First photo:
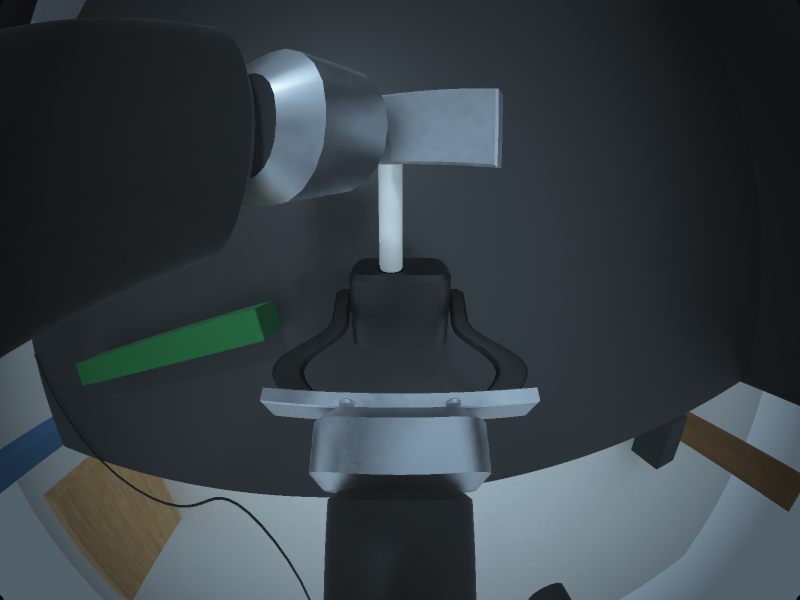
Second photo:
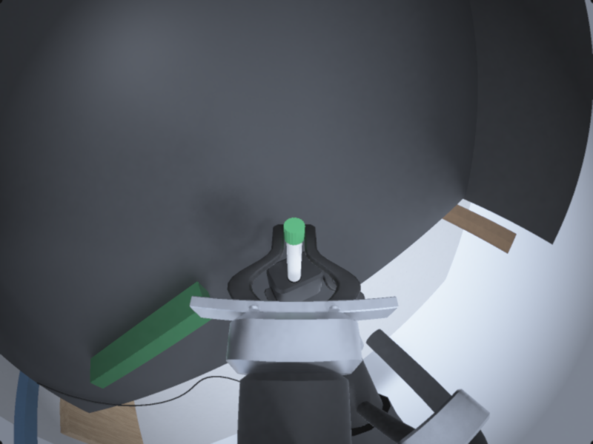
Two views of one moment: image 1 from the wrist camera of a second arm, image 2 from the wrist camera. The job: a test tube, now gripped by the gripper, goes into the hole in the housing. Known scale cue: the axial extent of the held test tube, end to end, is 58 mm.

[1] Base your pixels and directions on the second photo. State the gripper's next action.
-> It's lined up and straight, so guide it straight in.
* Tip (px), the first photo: (391,269)
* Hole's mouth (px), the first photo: (391,269)
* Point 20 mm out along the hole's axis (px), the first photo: (390,221)
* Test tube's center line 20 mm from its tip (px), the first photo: (390,221)
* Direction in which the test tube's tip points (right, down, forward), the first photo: [0.00, 0.91, 0.41]
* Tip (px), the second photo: (294,276)
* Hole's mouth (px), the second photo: (294,276)
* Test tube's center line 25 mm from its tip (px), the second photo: (294,258)
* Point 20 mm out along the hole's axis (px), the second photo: (294,262)
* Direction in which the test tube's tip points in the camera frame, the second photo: [-0.01, 0.67, 0.74]
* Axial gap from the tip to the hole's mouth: 0.2 mm
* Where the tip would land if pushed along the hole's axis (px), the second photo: (294,276)
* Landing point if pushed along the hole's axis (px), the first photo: (391,269)
